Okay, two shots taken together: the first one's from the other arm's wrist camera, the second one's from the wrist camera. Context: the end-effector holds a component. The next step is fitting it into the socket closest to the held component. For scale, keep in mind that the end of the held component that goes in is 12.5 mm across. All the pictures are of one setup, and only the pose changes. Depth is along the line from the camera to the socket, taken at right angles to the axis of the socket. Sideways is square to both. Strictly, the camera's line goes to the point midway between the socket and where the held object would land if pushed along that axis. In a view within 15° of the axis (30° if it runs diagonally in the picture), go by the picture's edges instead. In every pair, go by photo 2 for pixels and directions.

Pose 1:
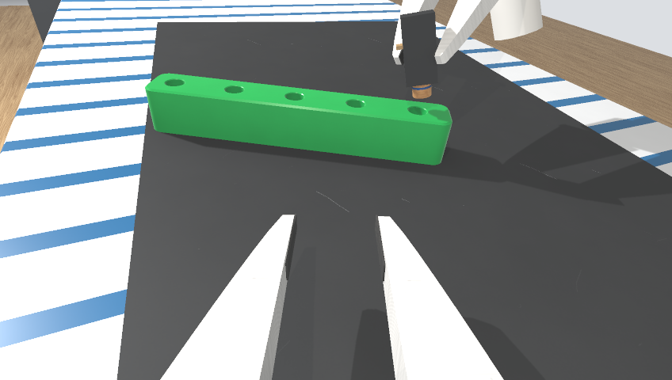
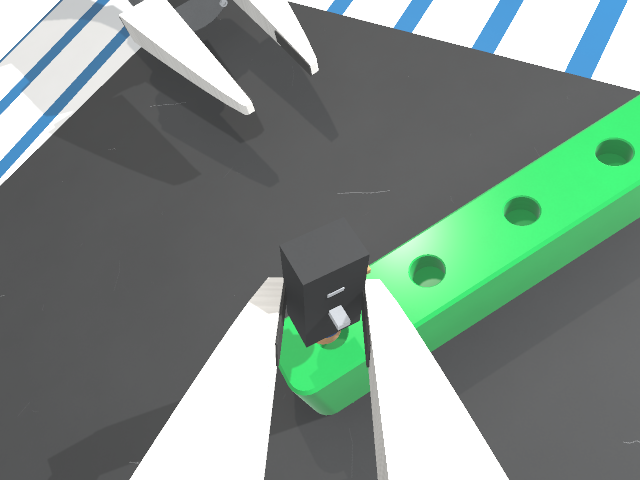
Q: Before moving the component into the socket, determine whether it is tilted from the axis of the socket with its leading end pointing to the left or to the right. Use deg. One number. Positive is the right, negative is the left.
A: -15
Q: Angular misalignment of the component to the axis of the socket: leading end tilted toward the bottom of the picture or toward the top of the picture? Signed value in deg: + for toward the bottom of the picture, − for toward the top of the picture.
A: +2

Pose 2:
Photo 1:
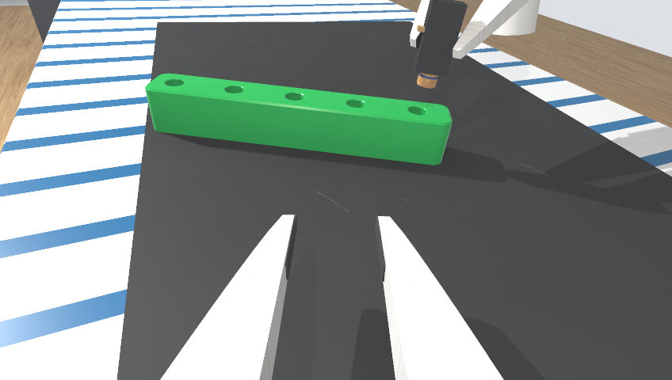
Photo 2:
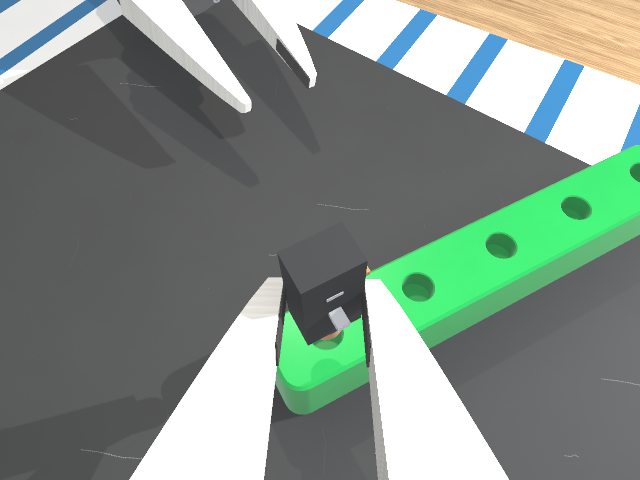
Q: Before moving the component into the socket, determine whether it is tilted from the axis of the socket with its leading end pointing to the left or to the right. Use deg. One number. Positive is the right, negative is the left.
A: +1
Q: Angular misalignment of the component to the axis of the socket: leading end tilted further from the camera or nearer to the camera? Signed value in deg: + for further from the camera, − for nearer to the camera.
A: +4

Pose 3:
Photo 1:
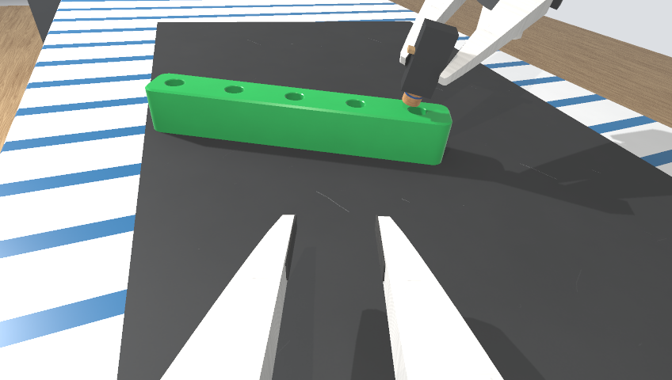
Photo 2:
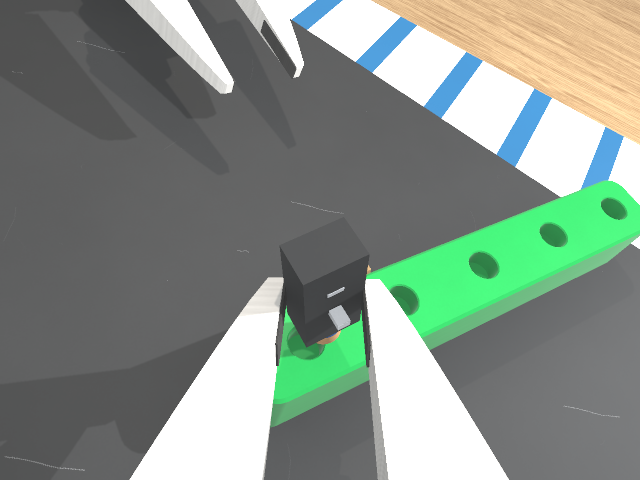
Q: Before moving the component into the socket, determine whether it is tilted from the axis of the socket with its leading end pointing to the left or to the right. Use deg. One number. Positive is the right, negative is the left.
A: +10
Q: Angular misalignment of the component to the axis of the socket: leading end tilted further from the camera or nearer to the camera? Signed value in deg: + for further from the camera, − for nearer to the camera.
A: +4

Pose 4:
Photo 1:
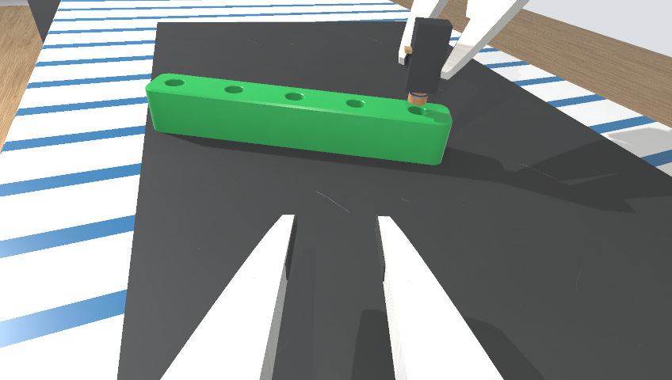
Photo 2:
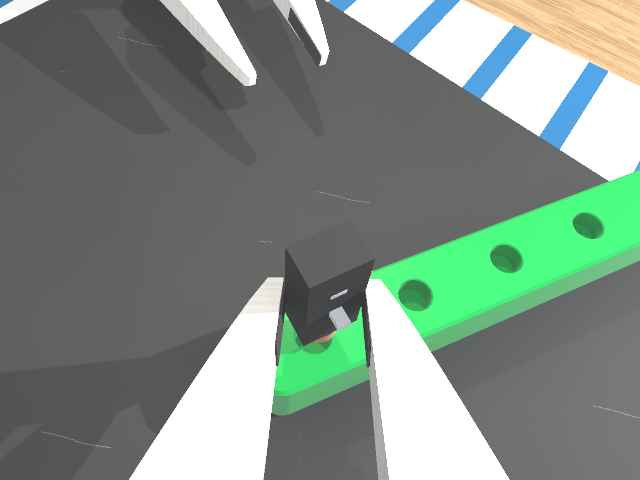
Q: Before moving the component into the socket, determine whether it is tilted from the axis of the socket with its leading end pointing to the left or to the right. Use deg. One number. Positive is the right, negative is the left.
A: +1
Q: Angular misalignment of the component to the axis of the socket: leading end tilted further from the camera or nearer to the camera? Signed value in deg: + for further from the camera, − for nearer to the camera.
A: -1

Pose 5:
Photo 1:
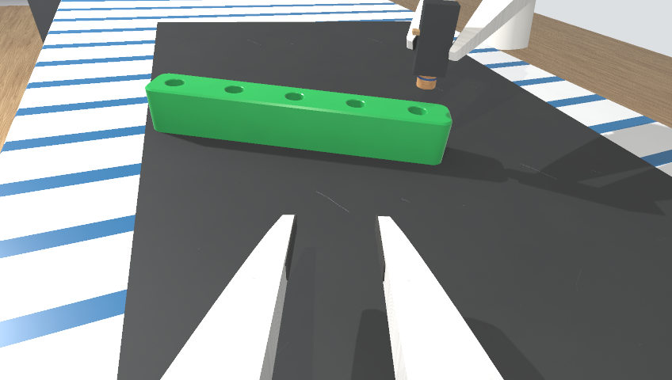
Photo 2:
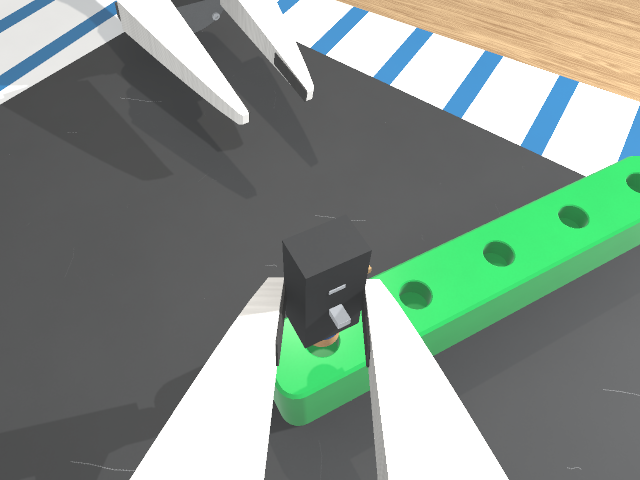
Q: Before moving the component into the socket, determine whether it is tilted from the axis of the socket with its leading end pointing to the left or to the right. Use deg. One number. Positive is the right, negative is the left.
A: -1
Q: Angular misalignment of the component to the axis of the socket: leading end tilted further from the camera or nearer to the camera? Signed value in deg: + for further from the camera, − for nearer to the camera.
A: 0

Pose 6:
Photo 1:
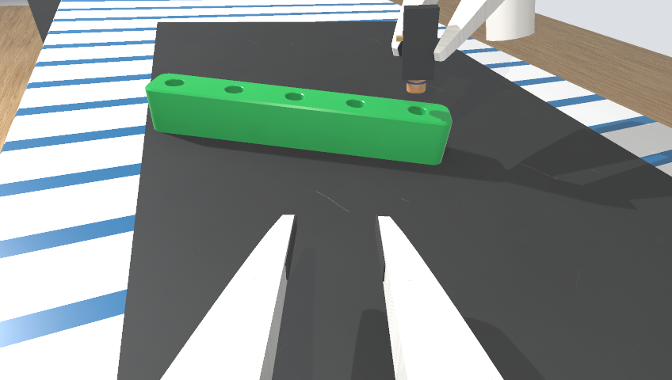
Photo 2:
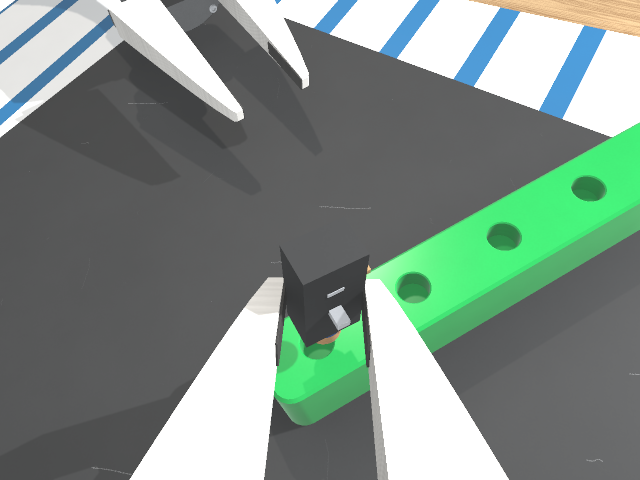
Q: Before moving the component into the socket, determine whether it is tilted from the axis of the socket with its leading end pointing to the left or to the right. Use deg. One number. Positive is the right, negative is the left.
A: -8
